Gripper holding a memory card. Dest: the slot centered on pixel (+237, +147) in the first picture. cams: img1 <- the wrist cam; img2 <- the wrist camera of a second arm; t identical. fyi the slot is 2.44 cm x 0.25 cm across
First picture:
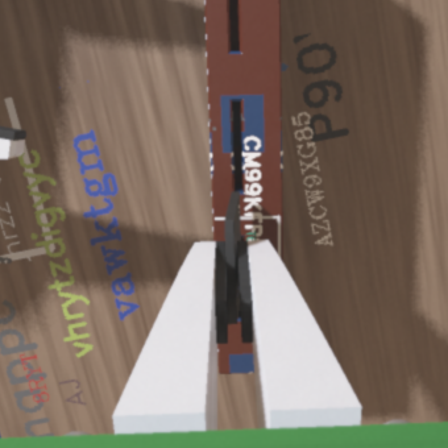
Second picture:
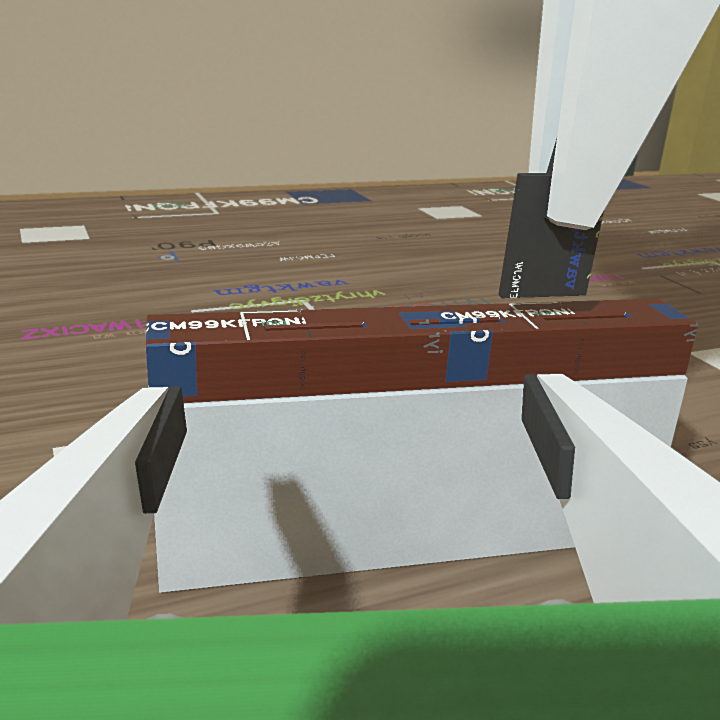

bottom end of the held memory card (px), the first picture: x=236, y=235
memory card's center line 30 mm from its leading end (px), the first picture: x=231, y=270
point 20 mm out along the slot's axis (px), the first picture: x=239, y=158
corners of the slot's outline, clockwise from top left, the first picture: x=231, y=101, x=241, y=101, x=243, y=192, x=234, y=192
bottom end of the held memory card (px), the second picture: x=542, y=295
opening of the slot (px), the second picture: x=456, y=320
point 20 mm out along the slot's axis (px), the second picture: x=464, y=246
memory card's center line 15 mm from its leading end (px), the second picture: x=552, y=240
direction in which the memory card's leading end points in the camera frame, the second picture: [-0.06, 0.88, 0.46]
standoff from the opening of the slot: 6.7 mm
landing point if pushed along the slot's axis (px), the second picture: x=538, y=319
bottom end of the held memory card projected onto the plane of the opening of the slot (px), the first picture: x=236, y=229

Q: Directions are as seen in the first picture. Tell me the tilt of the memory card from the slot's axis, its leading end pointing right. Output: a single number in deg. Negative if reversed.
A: +3

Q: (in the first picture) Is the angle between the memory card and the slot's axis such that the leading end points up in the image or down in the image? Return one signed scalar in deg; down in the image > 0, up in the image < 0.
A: 0

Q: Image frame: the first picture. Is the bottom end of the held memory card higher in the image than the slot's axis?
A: no

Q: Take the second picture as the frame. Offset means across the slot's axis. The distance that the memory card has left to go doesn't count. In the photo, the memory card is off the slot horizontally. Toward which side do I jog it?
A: The left side
